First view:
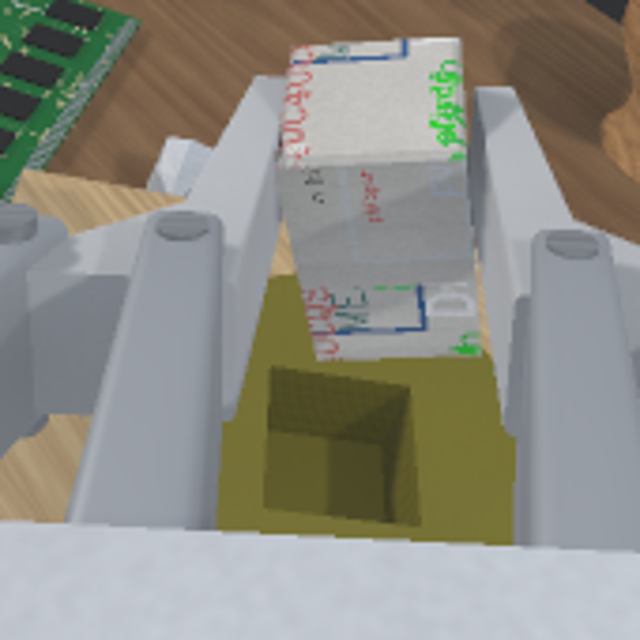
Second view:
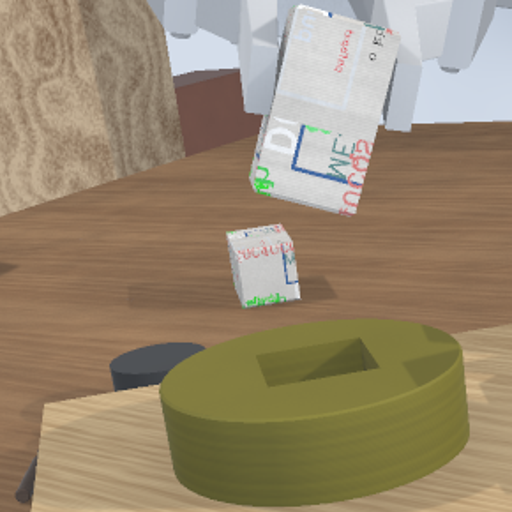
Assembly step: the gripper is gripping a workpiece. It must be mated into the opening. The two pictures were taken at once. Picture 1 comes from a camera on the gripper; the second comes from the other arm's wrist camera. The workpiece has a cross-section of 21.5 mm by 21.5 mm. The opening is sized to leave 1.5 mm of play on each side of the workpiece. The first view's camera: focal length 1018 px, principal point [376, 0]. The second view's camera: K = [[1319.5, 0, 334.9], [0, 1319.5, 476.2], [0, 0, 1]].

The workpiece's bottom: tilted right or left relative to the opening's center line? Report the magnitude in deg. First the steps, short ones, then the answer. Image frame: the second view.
Bottom at [299, 198]
30 mm back along its center line: [335, 54]
If it were straight, that would be at [279, 51]
The difference has a component of 55.2 px right
At about 4.91 px/mm, that's 55.2 / 4.91 = 11.2 mm
Its top leans asin(11.2 / 30) = 22° that way, so its bottom points left
So: Left, 22°
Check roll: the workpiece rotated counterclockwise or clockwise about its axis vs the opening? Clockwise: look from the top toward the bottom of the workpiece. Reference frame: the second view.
Clockwise
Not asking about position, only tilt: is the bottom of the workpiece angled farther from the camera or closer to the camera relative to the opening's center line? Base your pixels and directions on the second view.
Closer
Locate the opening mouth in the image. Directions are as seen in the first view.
[342, 442]
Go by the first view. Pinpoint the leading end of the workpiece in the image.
[400, 294]
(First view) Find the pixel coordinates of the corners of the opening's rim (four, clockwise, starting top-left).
[270, 365], [410, 386], [421, 527], [262, 508]
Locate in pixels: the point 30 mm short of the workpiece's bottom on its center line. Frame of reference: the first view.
[378, 138]
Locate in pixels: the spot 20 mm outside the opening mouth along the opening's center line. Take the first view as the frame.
[377, 364]
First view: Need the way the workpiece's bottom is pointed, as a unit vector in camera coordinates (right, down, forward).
[0.11, 0.81, 0.58]
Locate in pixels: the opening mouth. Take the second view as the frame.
[315, 361]
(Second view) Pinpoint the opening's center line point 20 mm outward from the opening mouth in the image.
[303, 273]
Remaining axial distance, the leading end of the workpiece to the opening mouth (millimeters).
35.9 mm
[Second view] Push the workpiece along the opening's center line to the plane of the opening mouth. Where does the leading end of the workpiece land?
[321, 360]
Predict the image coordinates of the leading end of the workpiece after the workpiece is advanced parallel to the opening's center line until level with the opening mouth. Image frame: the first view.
[334, 442]
